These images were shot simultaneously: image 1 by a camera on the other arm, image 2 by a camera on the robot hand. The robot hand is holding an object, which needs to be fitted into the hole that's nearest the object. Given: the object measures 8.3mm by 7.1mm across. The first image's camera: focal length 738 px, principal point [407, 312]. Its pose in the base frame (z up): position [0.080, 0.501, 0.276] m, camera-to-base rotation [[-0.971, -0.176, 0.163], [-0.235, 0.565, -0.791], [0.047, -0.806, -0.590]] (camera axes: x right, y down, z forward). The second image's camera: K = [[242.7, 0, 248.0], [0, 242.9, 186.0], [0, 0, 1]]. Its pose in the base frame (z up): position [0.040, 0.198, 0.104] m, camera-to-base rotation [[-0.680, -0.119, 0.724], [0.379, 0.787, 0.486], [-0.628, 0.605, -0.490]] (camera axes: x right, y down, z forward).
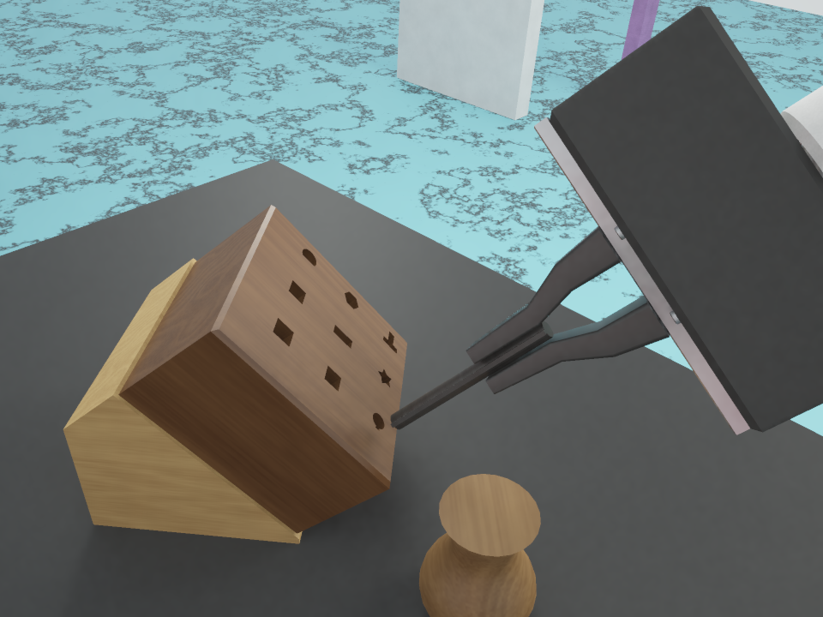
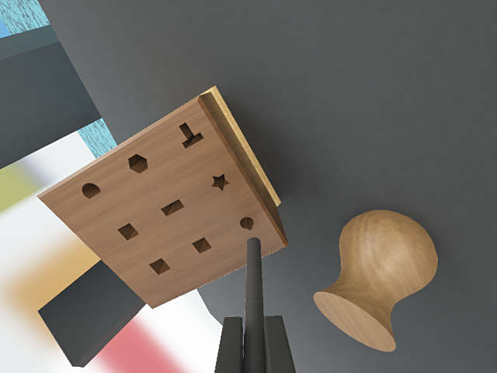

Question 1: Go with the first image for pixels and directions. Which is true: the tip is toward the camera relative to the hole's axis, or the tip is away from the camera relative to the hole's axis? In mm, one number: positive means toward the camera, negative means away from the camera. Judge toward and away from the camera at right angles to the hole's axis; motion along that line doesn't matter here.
+5.2
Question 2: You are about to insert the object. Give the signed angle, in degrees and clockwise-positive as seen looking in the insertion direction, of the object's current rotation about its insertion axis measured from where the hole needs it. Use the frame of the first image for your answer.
+27°
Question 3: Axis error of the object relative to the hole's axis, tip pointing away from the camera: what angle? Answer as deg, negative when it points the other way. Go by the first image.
+3
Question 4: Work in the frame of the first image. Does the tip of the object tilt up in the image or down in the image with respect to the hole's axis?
Down
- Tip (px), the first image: [396, 421]
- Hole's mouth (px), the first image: [378, 421]
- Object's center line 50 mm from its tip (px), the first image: [489, 364]
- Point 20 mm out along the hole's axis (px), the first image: [415, 401]
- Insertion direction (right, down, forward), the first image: [-0.78, 0.47, 0.41]
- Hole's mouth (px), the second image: [246, 223]
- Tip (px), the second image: [253, 242]
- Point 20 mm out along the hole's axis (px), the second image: [248, 245]
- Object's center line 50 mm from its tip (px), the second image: [254, 338]
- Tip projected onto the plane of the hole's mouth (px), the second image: [252, 231]
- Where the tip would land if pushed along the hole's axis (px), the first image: [377, 431]
